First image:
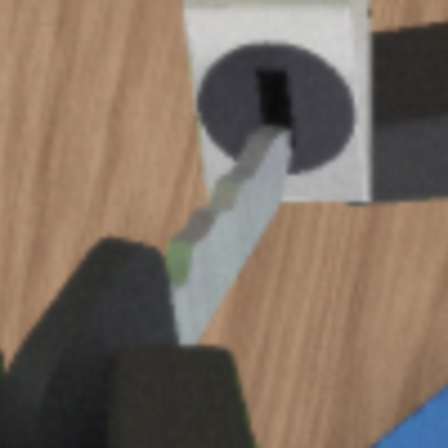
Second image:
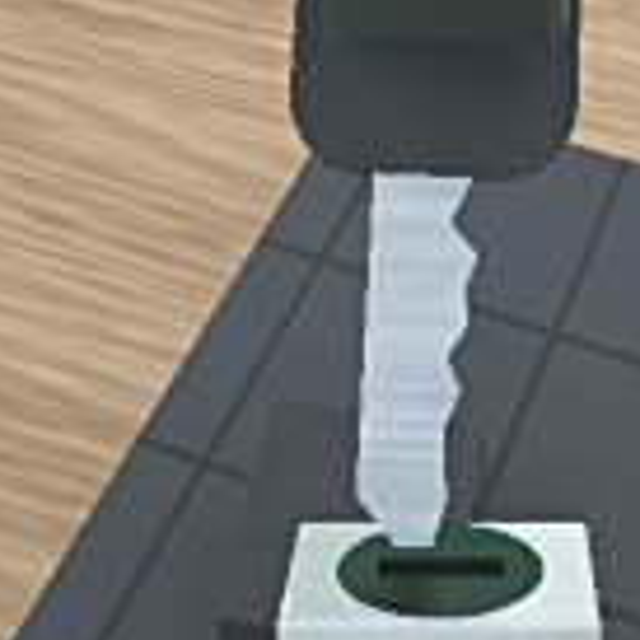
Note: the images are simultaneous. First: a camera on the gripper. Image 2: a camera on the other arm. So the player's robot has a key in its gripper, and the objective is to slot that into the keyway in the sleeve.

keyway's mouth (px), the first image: (275, 108)
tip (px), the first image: (277, 139)
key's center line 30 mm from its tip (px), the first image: (121, 384)
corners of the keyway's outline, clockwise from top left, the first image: (255, 68), (287, 68), (295, 149), (265, 148)
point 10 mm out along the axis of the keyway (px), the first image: (268, 187)
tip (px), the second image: (413, 544)
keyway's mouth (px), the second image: (440, 568)
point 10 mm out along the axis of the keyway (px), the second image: (440, 418)
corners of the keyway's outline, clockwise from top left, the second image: (378, 559), (503, 559), (504, 578), (376, 578)
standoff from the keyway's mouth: 1.7 mm
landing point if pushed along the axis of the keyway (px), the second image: (413, 569)
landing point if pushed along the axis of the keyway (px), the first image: (278, 126)
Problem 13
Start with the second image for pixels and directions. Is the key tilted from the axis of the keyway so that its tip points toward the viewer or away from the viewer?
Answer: toward
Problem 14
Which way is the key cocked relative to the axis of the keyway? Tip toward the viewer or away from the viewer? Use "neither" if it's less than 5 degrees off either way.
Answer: toward
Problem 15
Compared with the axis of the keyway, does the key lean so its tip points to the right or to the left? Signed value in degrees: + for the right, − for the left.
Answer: -2.8
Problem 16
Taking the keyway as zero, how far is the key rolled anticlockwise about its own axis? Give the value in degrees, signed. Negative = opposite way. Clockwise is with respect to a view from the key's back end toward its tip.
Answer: 1.8
